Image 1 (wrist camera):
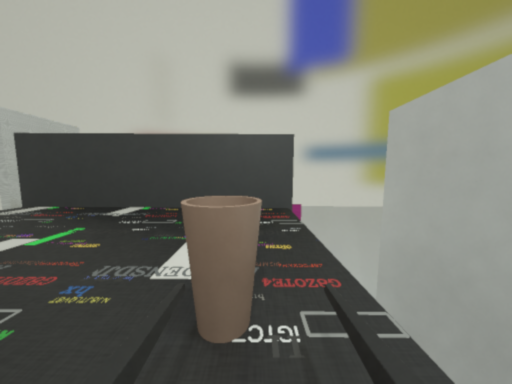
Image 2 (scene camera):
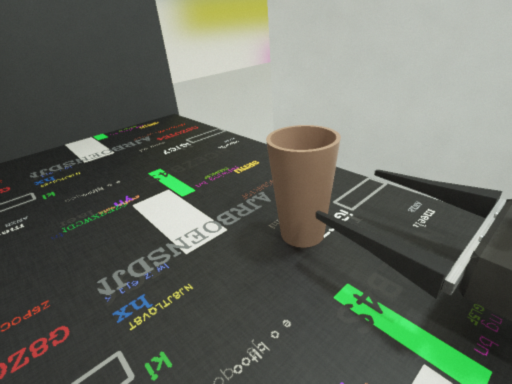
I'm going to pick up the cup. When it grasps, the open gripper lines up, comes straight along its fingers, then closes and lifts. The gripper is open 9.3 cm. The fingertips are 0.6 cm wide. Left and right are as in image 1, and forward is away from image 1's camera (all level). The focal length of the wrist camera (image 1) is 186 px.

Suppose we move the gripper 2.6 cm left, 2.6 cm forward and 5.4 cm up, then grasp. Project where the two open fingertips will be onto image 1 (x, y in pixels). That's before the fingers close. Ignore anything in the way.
(161, 201) and (281, 202)

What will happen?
It's held firmly, and lifts cleanly.

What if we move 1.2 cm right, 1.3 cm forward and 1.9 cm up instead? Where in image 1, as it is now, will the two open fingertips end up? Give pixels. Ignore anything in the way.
(208, 251) and (335, 252)

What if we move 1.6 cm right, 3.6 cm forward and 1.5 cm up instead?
(218, 244) and (328, 244)

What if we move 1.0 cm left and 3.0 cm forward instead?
(186, 265) and (298, 265)

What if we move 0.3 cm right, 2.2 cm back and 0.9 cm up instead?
(174, 296) and (344, 296)
